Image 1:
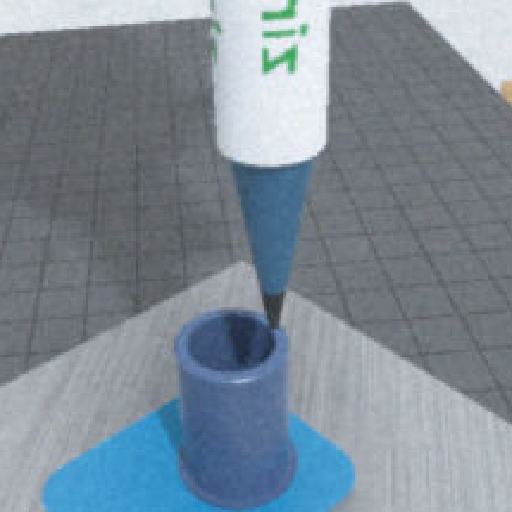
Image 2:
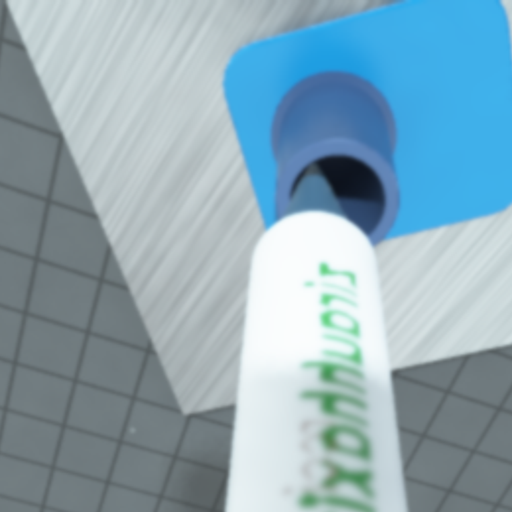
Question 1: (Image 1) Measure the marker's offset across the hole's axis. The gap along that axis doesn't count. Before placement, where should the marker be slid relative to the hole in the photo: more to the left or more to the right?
It should be slid more to the left.
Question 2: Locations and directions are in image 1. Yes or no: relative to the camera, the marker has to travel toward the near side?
No
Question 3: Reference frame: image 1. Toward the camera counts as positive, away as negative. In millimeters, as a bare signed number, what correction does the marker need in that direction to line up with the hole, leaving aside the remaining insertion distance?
-7
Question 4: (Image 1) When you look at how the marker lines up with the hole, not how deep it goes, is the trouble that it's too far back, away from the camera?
No
